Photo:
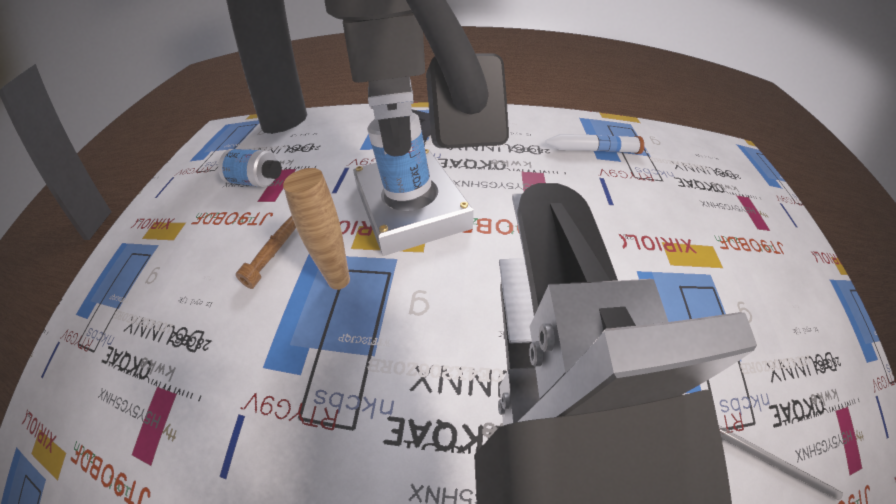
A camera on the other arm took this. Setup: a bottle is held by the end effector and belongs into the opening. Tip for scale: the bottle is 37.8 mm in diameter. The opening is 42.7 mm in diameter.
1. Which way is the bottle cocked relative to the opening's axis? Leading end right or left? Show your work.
Leading end at (408, 188)
30 mm back along its center line: (400, 156)
If it were straight, that would be at (404, 156)
The difference has a component of 3.8 px left
At about 1.33 px/mm, that's 3.8 / 1.33 = 2.9 mm
Its back end leans asin(2.9 / 30) = 6° that way, so its leading end points right
=> right
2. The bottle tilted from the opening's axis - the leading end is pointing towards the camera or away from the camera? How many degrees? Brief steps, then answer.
If it were straight, the bottle would be seen about 54° from end-on
It's seen about 57° from end-on
Its back end leans 57 - 54 = 3° away from the camera, so its leading end points towards the camera
=> 3° towards
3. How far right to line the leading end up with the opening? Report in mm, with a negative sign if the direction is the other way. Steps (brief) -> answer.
Leading end at (408, 188), opening at (409, 192)
Gap along the axis ≈ 4.7 mm
Pushed straight in, it lands at (408, 192)
Its miss has a component of 0.8 px left
Scale that way ≈ 1.24 px/mm
Offset = 0.8 / 1.24 = 0.6 mm
=> 0.6
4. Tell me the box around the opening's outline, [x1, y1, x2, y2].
[383, 177, 435, 209]
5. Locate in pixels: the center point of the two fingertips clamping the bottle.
(396, 136)
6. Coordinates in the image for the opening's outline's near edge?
(411, 208)
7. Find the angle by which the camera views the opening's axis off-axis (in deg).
53
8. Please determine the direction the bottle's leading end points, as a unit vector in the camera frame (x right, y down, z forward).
[0.14, 0.70, 0.70]
